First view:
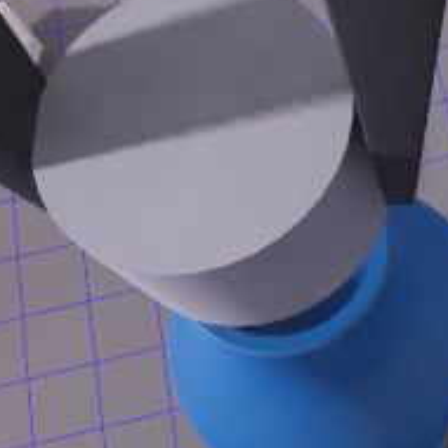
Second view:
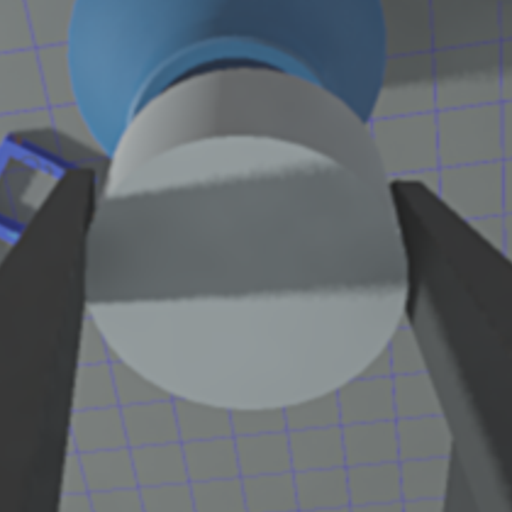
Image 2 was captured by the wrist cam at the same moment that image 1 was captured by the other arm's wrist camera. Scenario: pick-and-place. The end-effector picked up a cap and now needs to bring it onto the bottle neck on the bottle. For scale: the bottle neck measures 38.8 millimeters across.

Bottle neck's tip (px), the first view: [281, 249]
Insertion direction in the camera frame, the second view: [0.04, -0.42, 0.91]
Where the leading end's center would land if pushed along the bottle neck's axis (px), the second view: [239, 140]
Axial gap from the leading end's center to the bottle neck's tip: 22.9 mm
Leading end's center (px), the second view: [246, 197]
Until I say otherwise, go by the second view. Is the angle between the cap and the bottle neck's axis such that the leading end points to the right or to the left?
Right
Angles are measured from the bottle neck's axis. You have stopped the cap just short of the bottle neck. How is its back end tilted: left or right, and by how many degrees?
Left, 4°
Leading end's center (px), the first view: [252, 191]
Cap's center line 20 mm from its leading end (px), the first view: [202, 132]
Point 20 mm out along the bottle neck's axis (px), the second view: [237, 191]
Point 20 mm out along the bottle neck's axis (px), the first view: [250, 201]
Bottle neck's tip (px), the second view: [233, 141]
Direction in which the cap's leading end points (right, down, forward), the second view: [0.11, -0.44, 0.89]
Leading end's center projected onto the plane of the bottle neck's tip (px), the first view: [288, 247]
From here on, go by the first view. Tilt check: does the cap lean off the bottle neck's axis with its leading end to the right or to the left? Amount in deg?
Right, 4 deg
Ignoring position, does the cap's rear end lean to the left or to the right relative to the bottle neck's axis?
Left
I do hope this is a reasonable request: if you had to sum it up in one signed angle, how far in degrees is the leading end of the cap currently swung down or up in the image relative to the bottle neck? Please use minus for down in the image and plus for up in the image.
+2°
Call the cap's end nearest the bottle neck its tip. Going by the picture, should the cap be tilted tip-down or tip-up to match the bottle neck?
tip-down
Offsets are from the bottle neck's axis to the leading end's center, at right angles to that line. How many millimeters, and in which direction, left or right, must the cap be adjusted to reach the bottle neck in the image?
1.2 mm, left
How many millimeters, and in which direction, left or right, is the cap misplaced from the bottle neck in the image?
1.2 mm, right
